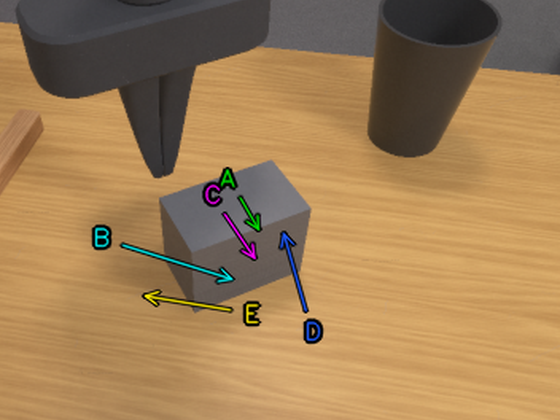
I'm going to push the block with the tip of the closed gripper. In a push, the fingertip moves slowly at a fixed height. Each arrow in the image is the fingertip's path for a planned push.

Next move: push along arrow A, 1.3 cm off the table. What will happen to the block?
It slides, and turns clockwise by about 15° (seen from above).
